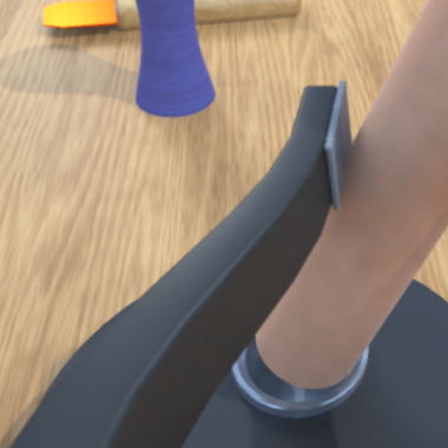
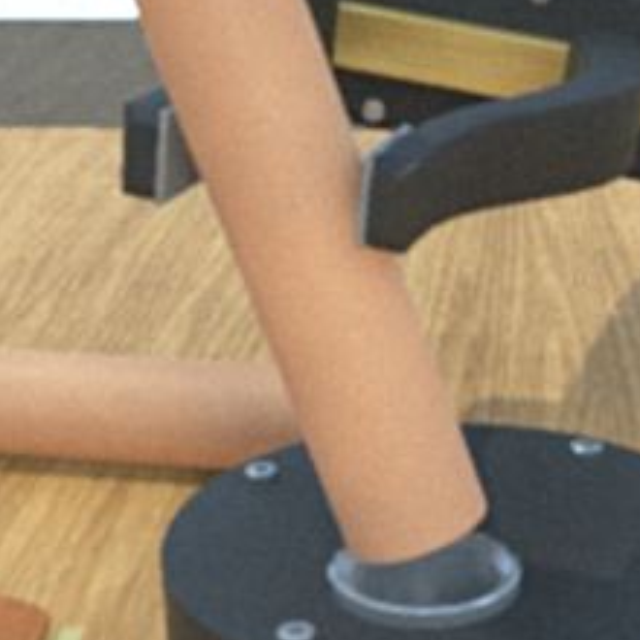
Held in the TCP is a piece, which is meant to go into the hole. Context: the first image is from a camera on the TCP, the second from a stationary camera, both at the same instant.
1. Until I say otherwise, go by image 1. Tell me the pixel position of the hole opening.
(301, 347)
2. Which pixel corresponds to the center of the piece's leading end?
(307, 340)
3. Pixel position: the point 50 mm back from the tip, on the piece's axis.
(389, 203)
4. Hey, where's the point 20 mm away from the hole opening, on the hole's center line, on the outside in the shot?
(302, 296)
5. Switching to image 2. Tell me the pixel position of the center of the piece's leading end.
(418, 527)
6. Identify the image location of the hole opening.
(424, 565)
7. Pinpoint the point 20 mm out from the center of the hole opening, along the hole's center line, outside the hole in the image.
(424, 465)
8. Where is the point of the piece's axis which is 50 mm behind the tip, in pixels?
(321, 273)
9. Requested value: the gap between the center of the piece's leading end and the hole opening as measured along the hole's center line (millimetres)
6 mm
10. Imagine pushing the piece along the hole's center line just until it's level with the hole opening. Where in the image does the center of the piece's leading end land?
(418, 558)
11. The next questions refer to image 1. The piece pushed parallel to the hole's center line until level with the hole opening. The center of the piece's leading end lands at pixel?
(307, 356)
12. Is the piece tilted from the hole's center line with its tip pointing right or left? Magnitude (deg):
Left, 19°
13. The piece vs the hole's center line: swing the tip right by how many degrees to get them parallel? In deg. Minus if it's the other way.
19
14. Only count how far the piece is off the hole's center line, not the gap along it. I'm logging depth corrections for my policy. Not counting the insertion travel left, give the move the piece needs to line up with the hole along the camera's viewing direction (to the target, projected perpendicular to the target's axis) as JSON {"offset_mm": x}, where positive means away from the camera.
{"offset_mm": 3}
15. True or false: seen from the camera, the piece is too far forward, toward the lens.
True
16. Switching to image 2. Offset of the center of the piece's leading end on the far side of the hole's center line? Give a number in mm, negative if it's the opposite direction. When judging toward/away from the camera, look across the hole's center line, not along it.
3
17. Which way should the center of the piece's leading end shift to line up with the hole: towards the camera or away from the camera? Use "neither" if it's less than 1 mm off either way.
Towards
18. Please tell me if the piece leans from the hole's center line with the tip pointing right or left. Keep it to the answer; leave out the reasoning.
Right
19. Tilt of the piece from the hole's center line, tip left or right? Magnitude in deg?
Right, 19°
